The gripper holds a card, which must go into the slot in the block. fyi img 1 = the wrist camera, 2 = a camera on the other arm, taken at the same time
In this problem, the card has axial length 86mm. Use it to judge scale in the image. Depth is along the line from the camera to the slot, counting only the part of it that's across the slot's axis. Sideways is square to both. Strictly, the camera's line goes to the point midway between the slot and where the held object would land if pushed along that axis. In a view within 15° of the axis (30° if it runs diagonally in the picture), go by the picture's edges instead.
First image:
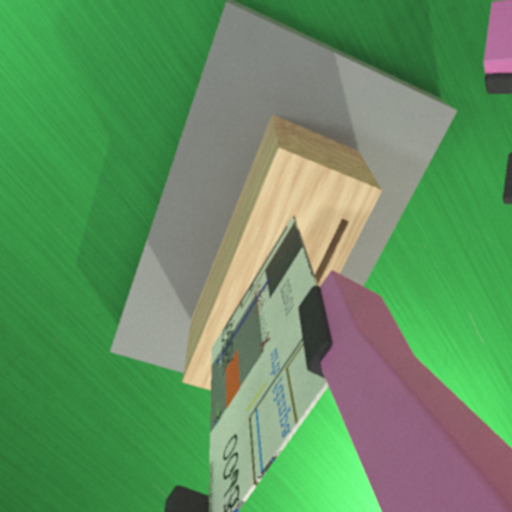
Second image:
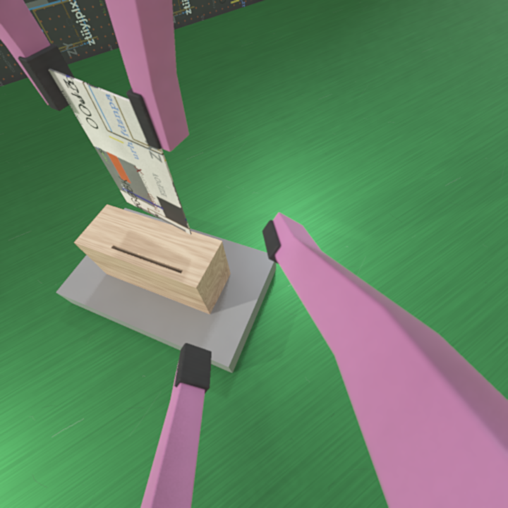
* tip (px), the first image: (251, 284)
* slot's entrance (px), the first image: (312, 287)
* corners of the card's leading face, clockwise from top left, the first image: (290, 218), (292, 220), (215, 345), (213, 344)
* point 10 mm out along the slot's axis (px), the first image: (315, 301)
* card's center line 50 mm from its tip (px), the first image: (260, 367)
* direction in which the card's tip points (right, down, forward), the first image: [-0.12, -0.48, 0.87]
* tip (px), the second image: (158, 217)
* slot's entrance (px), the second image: (145, 258)
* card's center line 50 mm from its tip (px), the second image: (129, 157)
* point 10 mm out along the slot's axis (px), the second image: (140, 250)
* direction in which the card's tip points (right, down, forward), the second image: [0.01, 0.50, 0.87]
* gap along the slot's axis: 16 mm
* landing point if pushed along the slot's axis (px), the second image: (165, 231)
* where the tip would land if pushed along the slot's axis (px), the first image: (250, 264)
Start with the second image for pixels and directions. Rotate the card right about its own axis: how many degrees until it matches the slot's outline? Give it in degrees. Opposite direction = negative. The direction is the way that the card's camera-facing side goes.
+8
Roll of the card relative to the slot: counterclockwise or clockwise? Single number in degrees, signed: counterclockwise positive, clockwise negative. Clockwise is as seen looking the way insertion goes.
-8
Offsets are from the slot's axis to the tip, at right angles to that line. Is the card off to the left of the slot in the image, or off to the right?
It's off to the right.
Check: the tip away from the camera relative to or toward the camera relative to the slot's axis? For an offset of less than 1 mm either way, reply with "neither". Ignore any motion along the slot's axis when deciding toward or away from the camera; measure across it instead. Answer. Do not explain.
away
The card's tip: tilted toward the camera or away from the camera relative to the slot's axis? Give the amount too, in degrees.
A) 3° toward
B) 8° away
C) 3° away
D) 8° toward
C
